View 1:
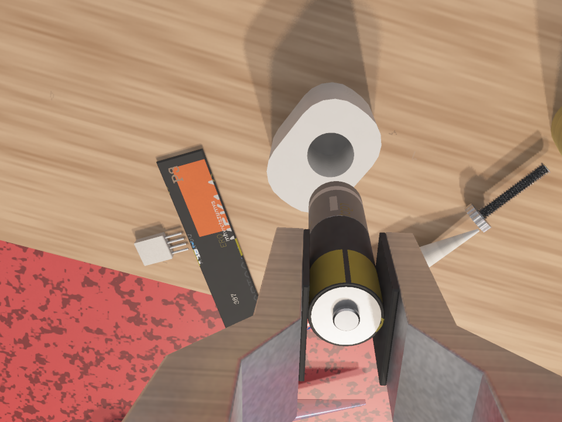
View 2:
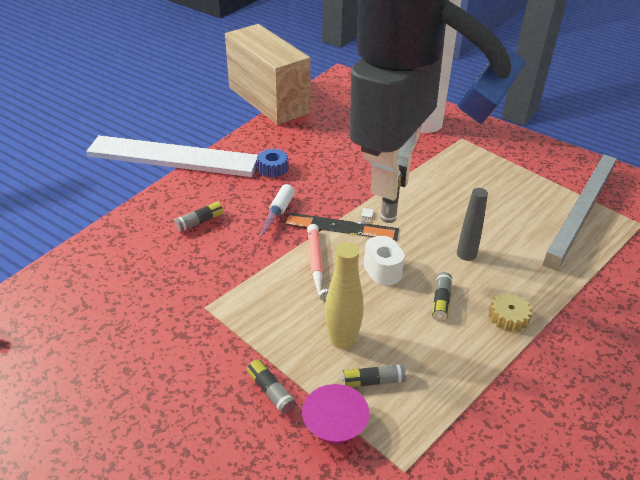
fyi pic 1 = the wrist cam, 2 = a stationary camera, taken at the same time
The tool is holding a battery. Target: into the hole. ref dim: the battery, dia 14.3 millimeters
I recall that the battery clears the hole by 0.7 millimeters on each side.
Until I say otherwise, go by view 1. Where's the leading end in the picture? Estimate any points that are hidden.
(335, 205)
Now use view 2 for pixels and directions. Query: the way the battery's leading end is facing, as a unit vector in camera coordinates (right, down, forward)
[-0.02, 0.74, 0.67]
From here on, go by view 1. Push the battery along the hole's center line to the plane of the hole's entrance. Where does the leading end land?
(330, 156)
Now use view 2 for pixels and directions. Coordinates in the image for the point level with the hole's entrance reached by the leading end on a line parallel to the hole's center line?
(384, 252)
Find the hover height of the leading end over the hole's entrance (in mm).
40.7 mm
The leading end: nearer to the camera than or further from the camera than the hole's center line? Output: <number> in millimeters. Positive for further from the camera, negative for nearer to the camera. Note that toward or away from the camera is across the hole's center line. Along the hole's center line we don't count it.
0.1
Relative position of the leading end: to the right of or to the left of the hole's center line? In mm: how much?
Left, 0.2 mm
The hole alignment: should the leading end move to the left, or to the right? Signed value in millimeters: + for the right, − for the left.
0.2
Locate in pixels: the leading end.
(388, 218)
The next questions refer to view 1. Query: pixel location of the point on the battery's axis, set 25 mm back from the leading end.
(339, 250)
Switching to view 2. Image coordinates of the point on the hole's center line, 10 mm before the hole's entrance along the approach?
(385, 244)
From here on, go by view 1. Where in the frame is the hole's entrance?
(330, 155)
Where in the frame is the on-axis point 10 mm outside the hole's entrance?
(331, 165)
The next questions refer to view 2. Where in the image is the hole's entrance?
(385, 252)
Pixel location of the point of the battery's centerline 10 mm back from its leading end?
(389, 209)
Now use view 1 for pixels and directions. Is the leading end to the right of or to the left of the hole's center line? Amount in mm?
0.0 mm
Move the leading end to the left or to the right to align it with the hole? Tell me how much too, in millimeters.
0.0 mm
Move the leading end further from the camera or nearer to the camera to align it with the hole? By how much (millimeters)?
Nearer, 0.2 mm
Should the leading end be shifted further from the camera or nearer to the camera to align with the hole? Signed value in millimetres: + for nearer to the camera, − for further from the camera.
0.2
